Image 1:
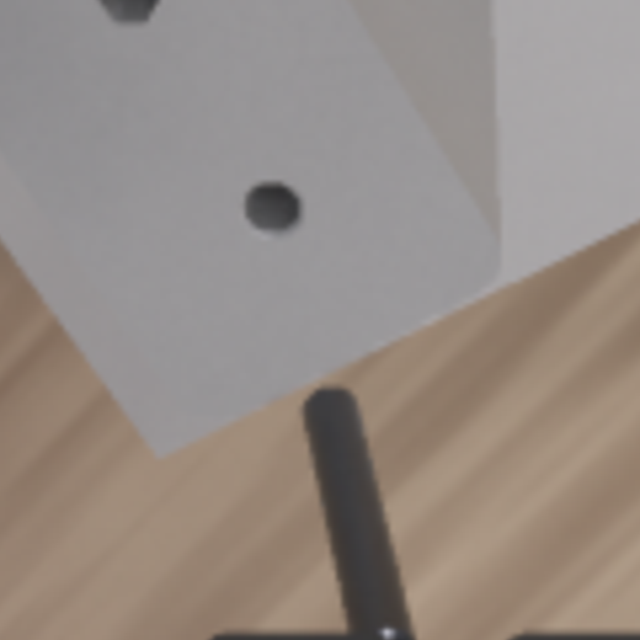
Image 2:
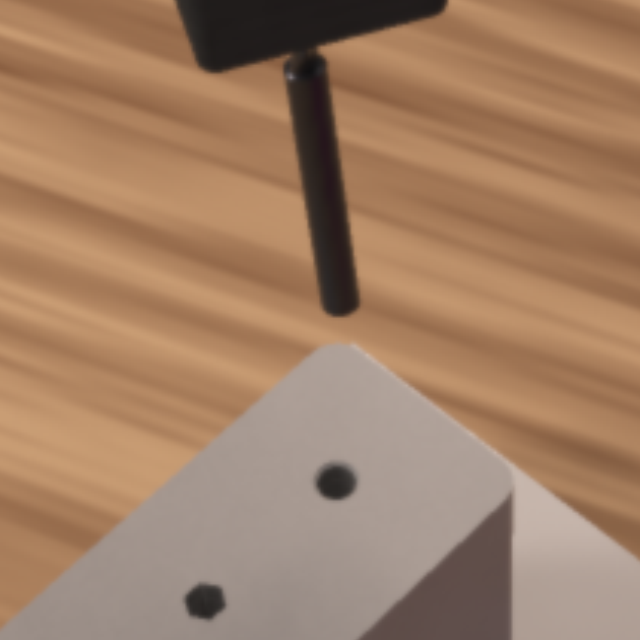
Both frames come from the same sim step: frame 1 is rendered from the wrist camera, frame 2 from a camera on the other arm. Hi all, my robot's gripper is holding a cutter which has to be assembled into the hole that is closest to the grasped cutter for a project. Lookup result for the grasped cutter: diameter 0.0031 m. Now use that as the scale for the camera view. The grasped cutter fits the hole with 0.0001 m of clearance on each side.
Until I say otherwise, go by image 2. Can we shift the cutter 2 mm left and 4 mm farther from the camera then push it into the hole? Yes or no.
No. That move goes the wrong way. Tilt the cutter's rear end 8° closer to the camera, pivoting on its leading end. Move the cutter 2 mm left and 4 mm closer to the camera. Then slide it straight in.
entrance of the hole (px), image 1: (271, 210)
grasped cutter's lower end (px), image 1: (329, 407)
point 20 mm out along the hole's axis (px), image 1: (251, 381)
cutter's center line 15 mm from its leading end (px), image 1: (364, 559)
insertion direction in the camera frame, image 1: [0.00, -0.49, 0.87]
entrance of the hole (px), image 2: (336, 481)
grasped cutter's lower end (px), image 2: (341, 305)
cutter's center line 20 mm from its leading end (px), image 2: (310, 102)
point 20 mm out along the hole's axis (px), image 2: (319, 340)
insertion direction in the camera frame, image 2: [0.04, 0.45, 0.89]
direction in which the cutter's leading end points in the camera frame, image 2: [0.08, 0.57, 0.82]
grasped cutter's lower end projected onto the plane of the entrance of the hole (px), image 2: (354, 433)
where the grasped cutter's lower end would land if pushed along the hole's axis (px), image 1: (340, 252)
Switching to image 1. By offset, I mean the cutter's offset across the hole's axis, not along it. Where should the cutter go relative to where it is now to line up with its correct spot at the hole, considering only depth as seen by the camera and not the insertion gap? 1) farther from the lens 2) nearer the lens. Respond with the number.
2
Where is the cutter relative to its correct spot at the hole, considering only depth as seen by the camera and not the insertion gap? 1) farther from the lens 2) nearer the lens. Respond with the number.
1
